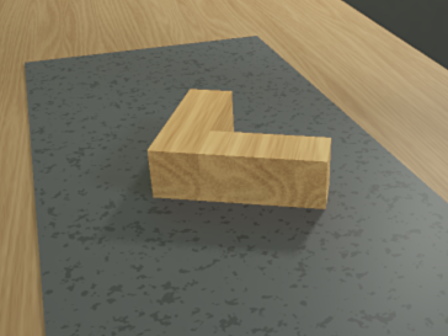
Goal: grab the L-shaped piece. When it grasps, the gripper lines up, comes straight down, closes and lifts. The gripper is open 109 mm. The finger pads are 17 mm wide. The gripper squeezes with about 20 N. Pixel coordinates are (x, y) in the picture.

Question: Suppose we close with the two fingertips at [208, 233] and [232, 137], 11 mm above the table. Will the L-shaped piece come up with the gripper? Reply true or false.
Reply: false
